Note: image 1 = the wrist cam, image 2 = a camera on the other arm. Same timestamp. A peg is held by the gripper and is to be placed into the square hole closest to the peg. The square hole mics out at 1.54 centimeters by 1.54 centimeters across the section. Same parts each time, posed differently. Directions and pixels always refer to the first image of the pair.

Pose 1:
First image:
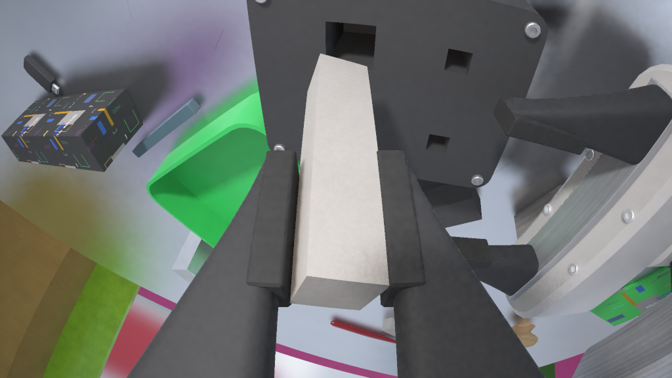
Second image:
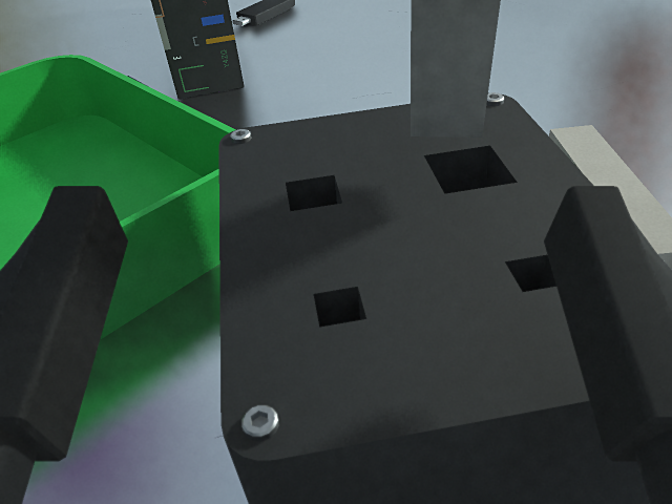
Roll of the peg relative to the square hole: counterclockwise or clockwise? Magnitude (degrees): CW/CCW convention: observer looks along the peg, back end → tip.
clockwise, 18°
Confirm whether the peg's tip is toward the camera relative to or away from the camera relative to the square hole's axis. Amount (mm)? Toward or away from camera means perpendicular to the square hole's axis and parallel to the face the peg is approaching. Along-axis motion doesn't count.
away, 5.3 mm
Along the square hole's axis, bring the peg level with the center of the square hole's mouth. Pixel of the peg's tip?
(344, 59)

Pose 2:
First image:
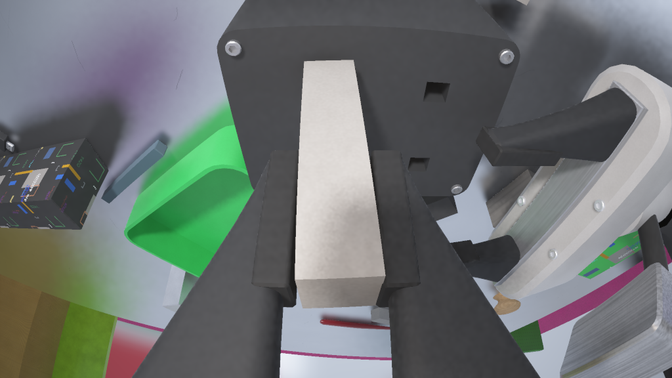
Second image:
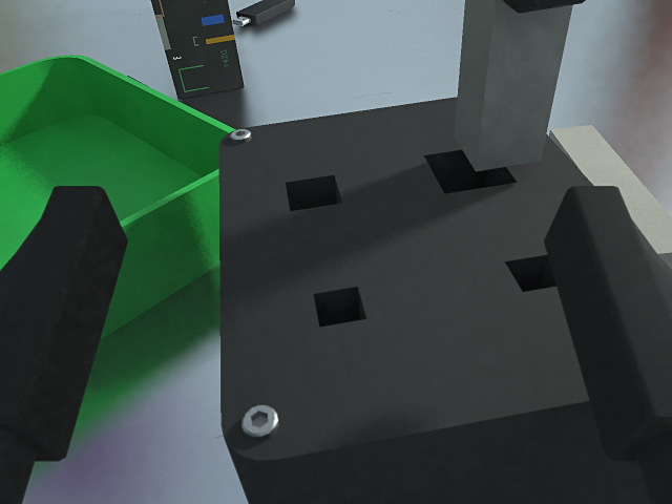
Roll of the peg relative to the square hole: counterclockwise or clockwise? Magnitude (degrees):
0°
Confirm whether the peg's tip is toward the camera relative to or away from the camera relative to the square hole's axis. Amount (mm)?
toward, 5.6 mm
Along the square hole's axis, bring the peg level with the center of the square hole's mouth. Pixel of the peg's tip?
(329, 73)

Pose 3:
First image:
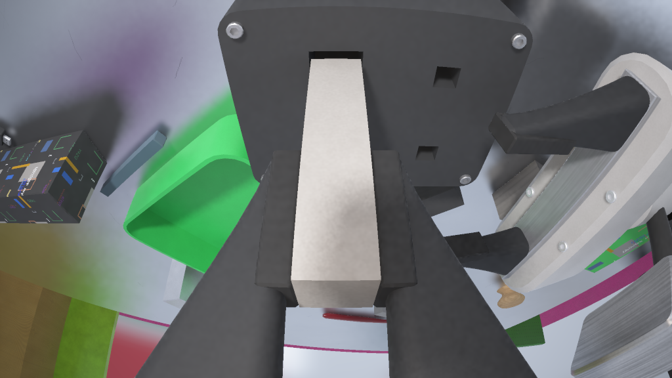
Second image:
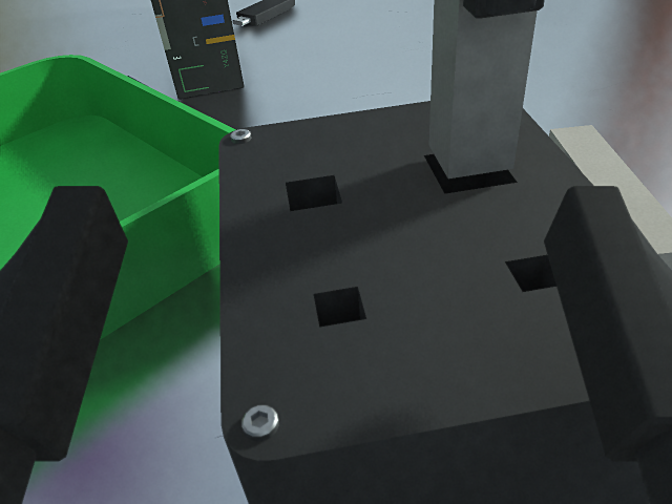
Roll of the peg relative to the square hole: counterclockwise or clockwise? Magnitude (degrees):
0°
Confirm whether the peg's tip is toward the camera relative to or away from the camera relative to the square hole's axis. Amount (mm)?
0.0 mm
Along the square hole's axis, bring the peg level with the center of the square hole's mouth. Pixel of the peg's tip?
(336, 73)
